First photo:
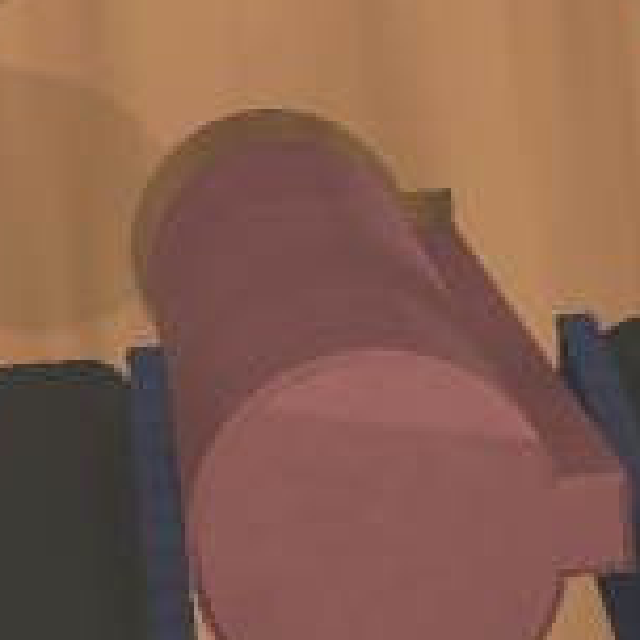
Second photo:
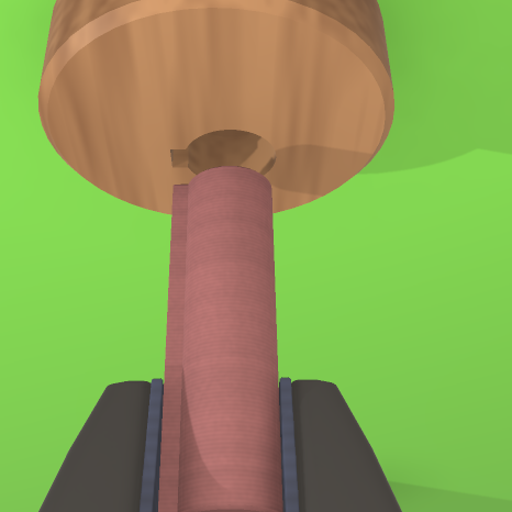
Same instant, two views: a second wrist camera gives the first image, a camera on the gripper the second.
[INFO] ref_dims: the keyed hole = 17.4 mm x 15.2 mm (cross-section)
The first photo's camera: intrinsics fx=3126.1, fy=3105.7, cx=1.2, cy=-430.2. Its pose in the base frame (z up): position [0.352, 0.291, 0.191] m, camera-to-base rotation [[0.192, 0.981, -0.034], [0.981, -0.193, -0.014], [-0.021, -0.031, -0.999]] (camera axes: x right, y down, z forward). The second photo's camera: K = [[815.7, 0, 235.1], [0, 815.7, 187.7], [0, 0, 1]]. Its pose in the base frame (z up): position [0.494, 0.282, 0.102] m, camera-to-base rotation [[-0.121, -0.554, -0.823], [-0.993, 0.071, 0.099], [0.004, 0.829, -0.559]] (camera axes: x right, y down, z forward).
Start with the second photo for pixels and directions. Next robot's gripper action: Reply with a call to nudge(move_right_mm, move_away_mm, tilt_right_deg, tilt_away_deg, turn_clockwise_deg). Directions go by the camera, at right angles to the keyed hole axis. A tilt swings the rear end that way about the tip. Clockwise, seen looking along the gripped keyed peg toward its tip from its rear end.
nudge(0.1, 0.0, 0, 0, 0)
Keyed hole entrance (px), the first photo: [272, 250]
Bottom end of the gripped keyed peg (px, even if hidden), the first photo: [281, 271]
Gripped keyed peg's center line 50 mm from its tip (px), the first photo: [377, 539]
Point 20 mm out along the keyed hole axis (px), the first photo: [300, 330]
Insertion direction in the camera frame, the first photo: [0.02, 0.03, 1.00]
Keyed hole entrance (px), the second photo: [230, 157]
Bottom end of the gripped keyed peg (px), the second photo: [229, 188]
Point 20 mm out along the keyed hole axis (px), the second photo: [230, 264]
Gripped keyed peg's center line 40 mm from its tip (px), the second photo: [229, 436]
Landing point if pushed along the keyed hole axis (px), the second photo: [229, 158]
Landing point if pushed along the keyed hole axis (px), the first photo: [274, 249]
